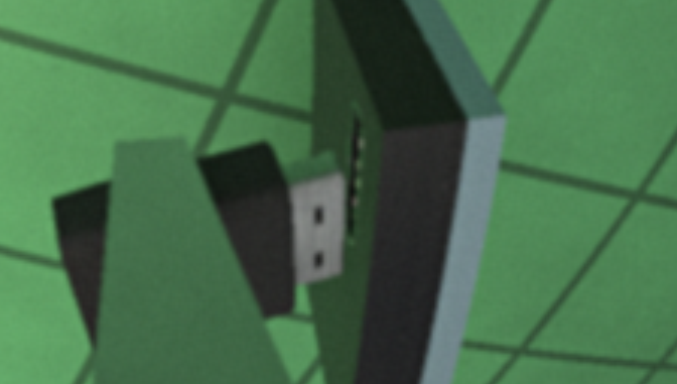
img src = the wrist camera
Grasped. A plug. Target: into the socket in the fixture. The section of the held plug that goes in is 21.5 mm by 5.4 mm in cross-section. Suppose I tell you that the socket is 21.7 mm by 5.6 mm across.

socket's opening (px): (353, 176)
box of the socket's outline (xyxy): [346, 107, 361, 239]
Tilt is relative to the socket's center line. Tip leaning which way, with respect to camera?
Away from the camera.
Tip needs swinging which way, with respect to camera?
Toward the camera.
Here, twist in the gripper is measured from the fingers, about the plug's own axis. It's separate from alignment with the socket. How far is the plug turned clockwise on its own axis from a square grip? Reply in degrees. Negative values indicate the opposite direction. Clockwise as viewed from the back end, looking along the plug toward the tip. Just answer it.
-0.4
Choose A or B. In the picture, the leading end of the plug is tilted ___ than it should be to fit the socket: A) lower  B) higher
B
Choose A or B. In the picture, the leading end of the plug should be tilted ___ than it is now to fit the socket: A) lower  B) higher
A
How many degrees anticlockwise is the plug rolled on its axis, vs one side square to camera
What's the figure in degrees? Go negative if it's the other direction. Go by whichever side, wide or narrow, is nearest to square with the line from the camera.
+35.8
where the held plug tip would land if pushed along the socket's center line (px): (374, 210)
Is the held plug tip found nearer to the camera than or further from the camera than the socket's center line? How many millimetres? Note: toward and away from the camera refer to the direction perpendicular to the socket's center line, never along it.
Can't tell exactly from this view: somewhere between 18.0 mm nearer and 8.0 mm nearer. I'd look again from closer, or from another side.
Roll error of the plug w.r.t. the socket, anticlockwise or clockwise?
clockwise
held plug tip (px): (337, 214)
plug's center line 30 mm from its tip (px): (107, 275)
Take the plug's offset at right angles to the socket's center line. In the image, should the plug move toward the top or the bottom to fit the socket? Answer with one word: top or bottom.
top
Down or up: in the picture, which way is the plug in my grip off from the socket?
down
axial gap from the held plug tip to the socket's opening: 4.8 mm
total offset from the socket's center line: 12.9 mm
